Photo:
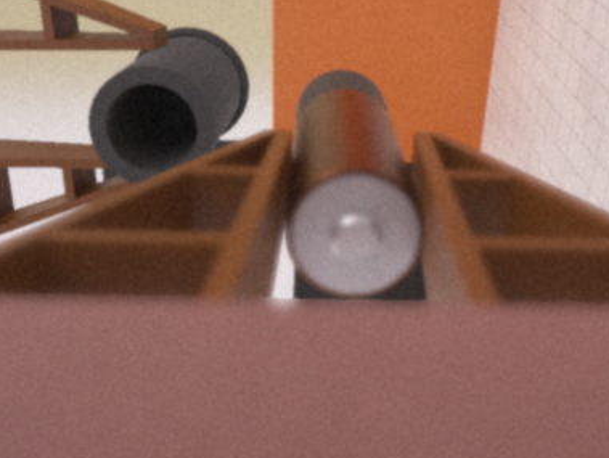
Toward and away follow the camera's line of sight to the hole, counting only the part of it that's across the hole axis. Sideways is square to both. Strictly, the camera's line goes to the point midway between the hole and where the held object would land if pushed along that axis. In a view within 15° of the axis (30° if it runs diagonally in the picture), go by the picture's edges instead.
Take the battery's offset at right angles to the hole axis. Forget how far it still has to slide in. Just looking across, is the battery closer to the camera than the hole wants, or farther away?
closer

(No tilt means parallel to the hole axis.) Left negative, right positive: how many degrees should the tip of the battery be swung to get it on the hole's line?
2°

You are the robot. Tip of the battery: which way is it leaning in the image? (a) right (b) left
b

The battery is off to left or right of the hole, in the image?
Right

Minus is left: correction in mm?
-25.7 mm
